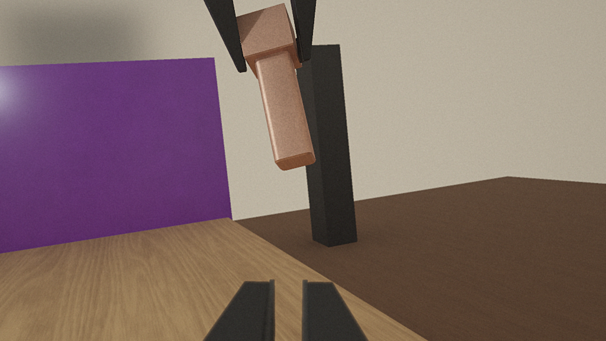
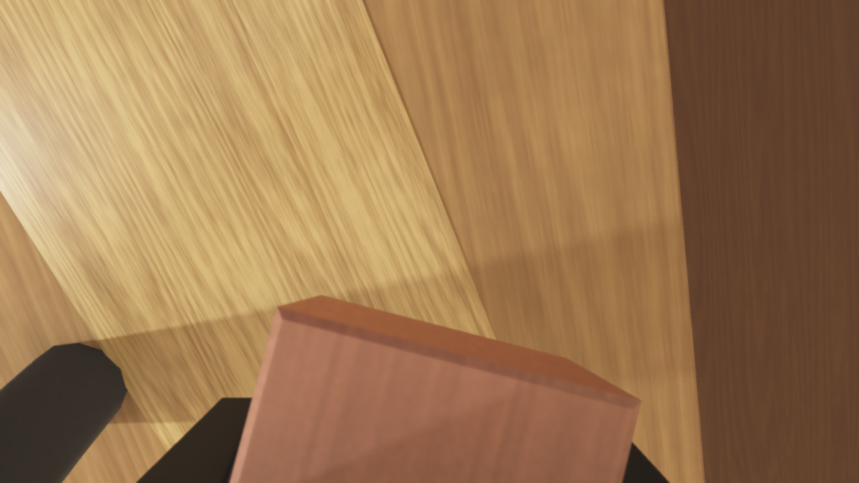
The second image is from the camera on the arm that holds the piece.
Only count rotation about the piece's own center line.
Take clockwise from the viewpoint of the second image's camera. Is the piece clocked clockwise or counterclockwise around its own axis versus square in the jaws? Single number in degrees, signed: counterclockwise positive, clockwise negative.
-13.9
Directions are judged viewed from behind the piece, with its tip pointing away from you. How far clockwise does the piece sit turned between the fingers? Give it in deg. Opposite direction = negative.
+13.9
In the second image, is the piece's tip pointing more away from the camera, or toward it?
Away
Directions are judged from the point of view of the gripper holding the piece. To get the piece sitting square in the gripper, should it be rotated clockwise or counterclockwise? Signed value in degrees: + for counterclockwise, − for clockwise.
+13.9
